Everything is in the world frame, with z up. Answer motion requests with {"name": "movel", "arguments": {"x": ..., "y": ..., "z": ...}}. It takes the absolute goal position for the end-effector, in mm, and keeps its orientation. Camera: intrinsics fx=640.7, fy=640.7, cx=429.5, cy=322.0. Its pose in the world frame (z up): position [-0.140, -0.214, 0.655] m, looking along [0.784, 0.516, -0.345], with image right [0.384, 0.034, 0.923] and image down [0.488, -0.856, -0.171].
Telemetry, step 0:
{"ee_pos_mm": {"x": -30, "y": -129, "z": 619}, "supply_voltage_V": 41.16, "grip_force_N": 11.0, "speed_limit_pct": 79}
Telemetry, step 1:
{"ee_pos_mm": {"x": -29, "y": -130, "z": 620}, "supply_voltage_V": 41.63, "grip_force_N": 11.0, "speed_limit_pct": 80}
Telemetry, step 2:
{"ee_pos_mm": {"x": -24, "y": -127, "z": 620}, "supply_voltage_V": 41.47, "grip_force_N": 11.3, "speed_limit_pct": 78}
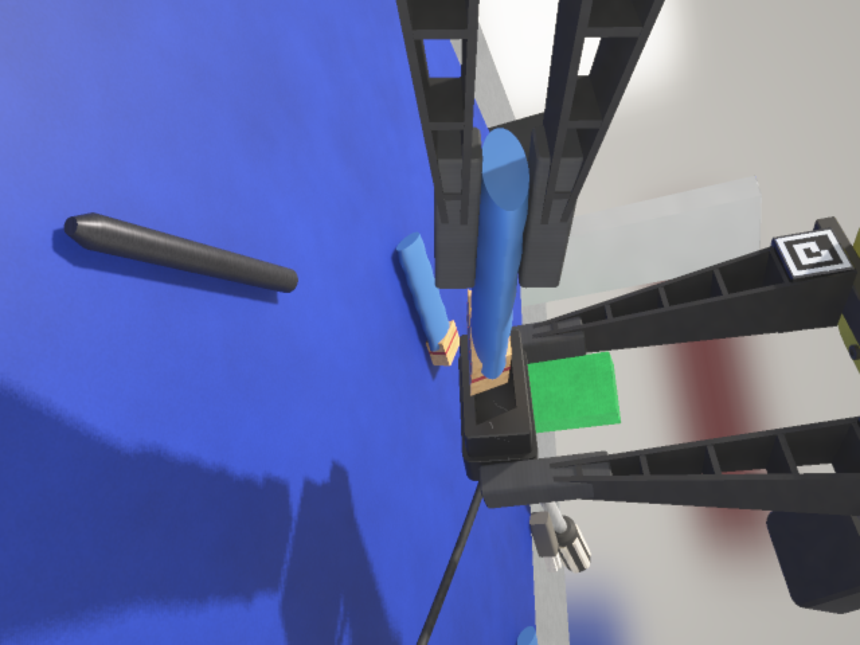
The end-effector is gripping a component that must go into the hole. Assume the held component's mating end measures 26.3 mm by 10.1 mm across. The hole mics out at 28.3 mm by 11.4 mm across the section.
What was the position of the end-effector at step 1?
{"x": -29, "y": -130, "z": 620}
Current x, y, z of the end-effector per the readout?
{"x": -24, "y": -127, "z": 620}
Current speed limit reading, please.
78%
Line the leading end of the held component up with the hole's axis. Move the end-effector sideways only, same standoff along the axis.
{"name": "movel", "arguments": {"x": -24, "y": -129, "z": 621}}
